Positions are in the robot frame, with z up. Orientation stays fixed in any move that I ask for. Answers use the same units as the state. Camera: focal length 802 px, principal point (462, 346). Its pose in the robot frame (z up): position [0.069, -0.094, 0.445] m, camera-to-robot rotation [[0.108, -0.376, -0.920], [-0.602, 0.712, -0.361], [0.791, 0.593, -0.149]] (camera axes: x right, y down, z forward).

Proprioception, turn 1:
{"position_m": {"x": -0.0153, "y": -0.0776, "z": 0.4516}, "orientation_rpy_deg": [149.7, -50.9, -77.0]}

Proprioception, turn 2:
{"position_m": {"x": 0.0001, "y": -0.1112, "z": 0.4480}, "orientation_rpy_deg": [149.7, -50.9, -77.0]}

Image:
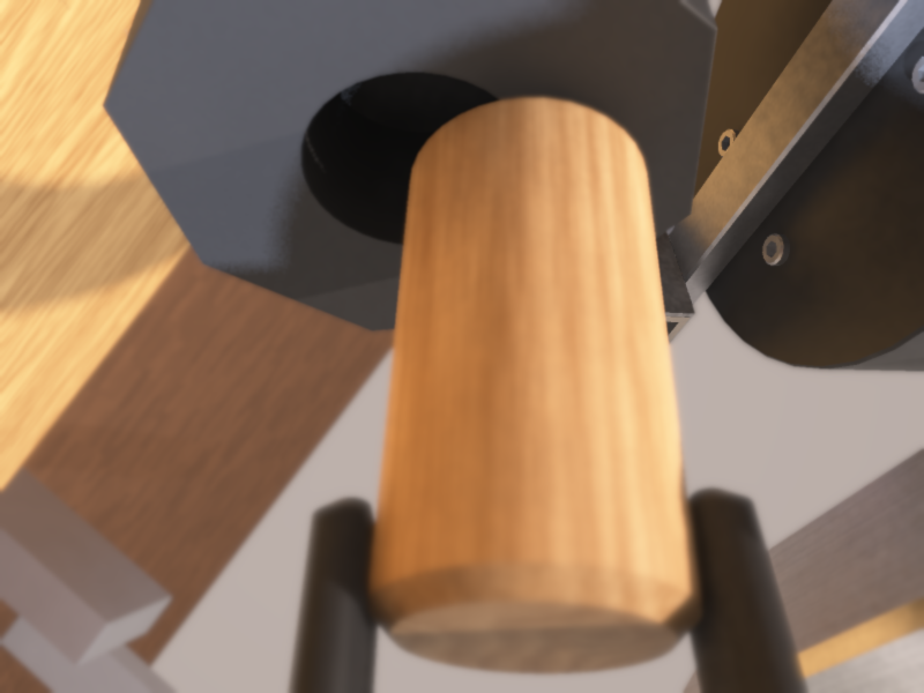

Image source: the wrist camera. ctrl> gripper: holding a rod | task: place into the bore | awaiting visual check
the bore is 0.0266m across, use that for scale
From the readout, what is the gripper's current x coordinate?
0.0001
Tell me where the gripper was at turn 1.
{"x": -0.0153, "y": -0.0776, "z": 0.4516}
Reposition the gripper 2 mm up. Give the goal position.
{"x": 0.0001, "y": -0.1112, "z": 0.4500}
